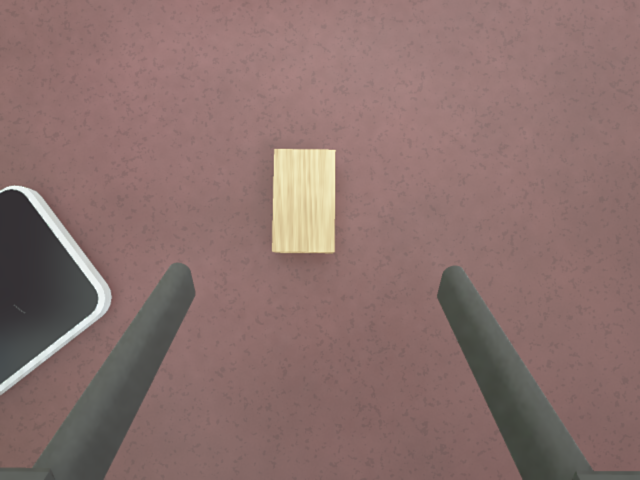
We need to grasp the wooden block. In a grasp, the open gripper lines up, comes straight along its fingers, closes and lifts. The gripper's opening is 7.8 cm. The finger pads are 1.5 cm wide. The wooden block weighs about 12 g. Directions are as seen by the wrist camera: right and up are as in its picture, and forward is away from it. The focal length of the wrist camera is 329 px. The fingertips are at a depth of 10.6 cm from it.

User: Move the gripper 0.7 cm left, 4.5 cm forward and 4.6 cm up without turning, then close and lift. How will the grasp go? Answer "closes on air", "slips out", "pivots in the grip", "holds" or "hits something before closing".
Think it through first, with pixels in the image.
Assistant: Open fingertips: [215, 166] and [386, 168]
Their height above the table: 1.7 cm
Way in: clear.
The fingers overlap it by 0.2 cm from their tips.
They meet a corner or a slope.
That's too steep for friction to hold.
Answer: slips out

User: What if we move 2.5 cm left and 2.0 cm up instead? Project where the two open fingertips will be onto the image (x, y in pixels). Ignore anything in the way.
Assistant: [118, 217] and [361, 220]

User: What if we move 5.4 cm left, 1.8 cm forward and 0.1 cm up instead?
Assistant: [69, 271] and [277, 273]
